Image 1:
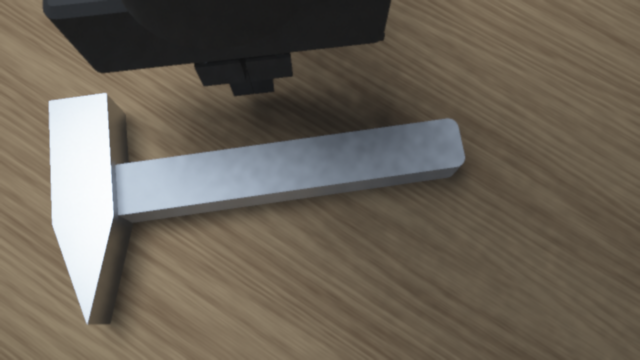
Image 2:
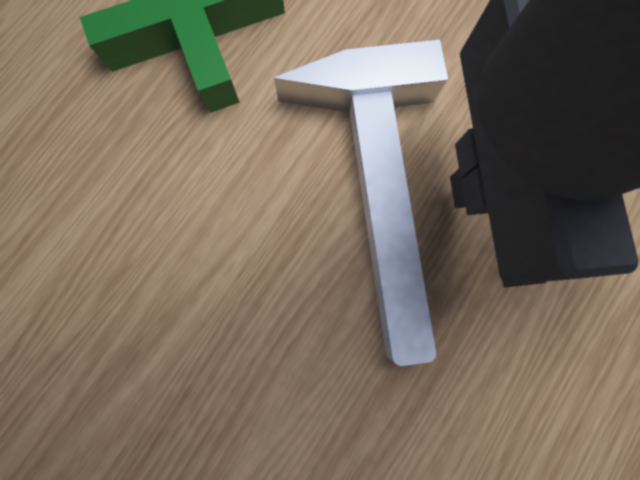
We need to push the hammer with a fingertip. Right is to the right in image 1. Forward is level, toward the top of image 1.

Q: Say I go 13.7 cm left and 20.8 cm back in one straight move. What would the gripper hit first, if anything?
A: The hammer
